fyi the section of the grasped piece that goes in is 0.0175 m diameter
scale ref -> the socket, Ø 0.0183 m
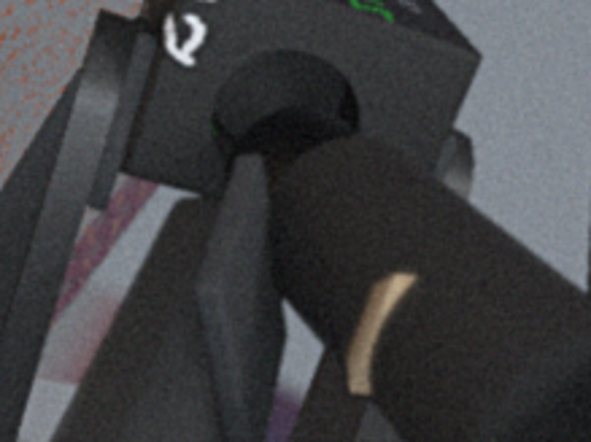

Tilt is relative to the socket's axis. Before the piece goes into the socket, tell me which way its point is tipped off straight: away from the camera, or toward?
Toward
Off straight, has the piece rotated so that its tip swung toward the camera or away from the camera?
Toward the camera
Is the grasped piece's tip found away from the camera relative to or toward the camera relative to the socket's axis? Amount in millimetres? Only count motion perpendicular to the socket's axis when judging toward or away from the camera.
Away, 4 mm
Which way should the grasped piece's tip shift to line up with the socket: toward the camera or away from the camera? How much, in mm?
Toward, 4 mm
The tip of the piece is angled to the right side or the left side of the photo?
It is angled to the left side.
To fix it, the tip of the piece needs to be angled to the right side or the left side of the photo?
It needs to be angled to the right side.
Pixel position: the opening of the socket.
[287, 122]
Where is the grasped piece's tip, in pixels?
[290, 172]
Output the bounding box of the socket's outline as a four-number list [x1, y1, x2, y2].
[211, 50, 360, 190]
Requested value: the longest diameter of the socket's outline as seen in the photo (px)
150 px
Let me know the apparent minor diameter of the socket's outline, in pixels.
140 px
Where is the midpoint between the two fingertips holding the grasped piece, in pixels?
[431, 246]
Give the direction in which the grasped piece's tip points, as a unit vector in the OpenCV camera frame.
[-0.51, -0.44, 0.74]
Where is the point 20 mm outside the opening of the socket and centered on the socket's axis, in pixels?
[305, 186]
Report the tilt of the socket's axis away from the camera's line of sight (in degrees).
21°
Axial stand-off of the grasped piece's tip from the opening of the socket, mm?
6 mm
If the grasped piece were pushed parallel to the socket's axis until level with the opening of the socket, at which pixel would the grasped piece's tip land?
[285, 154]
